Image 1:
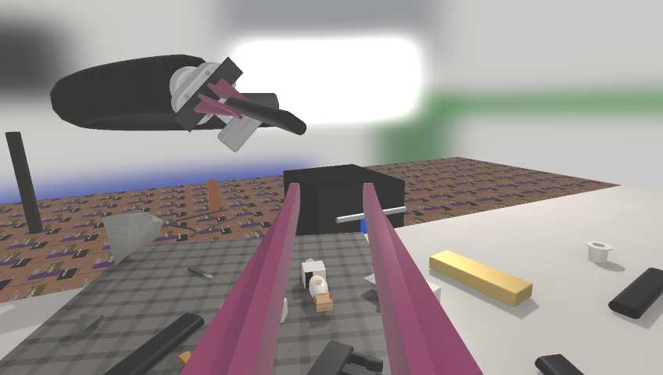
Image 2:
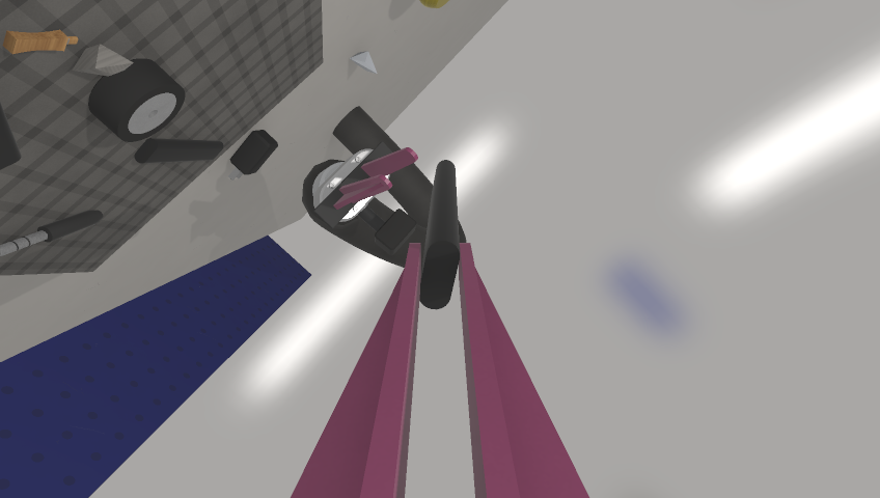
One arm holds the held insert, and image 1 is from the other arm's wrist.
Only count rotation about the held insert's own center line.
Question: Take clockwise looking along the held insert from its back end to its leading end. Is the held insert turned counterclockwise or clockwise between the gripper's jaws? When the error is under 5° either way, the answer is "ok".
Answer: Clockwise
